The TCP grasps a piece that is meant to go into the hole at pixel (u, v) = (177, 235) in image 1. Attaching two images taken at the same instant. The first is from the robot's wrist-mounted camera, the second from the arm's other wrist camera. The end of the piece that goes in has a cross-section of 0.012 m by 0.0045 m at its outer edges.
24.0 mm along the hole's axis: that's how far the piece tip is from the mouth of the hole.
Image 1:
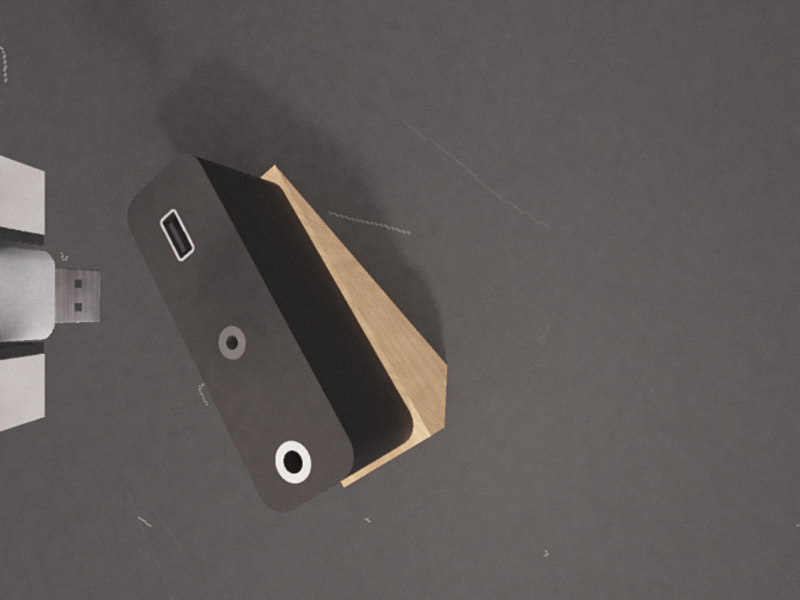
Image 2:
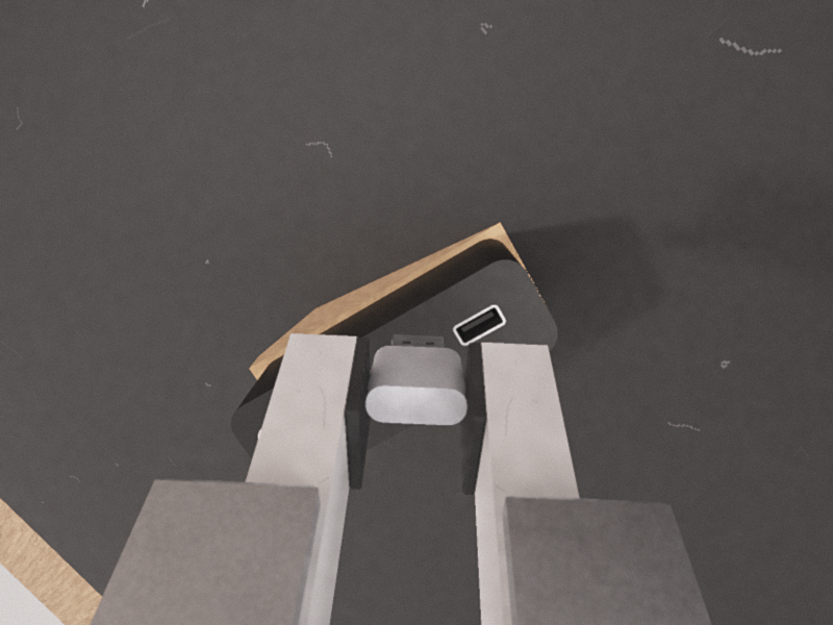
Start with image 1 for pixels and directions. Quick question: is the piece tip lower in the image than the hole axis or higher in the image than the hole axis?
lower
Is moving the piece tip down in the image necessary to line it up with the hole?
no
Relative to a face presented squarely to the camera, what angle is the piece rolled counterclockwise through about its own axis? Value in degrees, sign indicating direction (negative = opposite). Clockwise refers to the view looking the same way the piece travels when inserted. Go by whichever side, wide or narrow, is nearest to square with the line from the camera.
1
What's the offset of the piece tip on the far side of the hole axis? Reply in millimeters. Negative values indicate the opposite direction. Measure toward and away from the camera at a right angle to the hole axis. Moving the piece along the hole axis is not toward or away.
0
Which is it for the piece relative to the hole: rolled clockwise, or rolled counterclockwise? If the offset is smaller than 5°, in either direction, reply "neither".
clockwise
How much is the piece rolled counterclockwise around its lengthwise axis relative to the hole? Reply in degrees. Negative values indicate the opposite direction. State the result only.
-33
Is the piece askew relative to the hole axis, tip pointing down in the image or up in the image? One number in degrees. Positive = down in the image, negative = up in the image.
0
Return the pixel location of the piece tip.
(93, 295)
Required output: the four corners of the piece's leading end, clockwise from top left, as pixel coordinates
(87, 270), (100, 270), (100, 321), (86, 321)
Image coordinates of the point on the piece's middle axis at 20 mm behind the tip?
(5, 294)
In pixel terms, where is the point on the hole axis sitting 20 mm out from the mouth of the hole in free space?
(114, 225)
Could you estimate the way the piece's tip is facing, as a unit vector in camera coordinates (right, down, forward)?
[0.39, 0.01, 0.92]
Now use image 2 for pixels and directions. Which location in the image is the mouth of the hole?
(479, 325)
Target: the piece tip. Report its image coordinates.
(418, 344)
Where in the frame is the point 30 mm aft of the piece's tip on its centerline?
(416, 395)
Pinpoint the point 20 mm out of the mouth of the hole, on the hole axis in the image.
(486, 349)
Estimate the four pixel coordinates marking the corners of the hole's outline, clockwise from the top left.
(454, 328), (495, 306), (504, 322), (464, 344)
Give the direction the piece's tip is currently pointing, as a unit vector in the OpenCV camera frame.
[0.01, -0.27, 0.96]
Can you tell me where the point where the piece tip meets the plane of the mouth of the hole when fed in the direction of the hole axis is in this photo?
(418, 316)
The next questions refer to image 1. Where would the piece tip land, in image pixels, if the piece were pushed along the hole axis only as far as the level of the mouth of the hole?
(171, 297)
